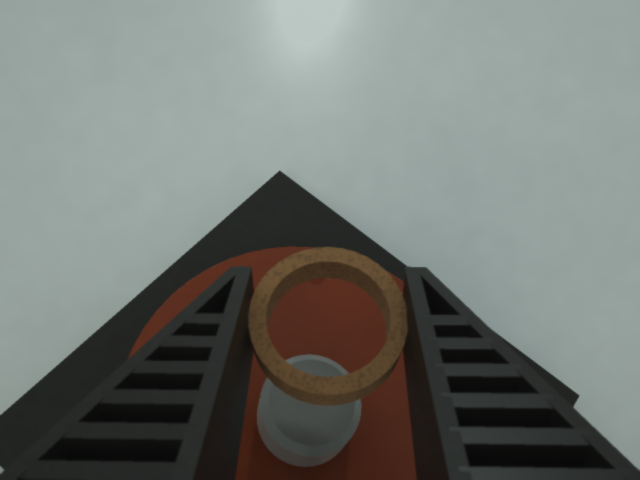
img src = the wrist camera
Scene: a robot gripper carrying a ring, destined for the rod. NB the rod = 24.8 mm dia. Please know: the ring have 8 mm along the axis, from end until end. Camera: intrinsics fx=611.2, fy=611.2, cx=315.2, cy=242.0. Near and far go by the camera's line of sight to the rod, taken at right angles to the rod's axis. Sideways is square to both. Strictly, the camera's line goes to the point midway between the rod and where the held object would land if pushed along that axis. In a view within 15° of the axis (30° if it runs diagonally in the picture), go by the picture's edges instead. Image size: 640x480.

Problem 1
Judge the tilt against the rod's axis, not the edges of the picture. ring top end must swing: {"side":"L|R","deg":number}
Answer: {"side":"R","deg":7}

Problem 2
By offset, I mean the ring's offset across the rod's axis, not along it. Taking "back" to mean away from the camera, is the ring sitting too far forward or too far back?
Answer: too far back

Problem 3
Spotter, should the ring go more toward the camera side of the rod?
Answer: Yes

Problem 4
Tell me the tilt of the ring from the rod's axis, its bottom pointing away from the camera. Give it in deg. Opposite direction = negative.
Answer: 3

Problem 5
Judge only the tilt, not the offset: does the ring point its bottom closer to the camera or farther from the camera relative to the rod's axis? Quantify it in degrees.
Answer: Farther, 3 deg
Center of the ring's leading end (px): [327, 330]
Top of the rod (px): [312, 401]
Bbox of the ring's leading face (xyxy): [252, 264, 402, 405]
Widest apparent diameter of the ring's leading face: 151 px
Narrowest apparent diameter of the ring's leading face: 141 px
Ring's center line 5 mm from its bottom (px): [327, 321]
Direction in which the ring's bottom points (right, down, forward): [-0.01, 0.51, 0.86]
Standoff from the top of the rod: 21 mm
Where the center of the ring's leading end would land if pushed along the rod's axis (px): [314, 362]
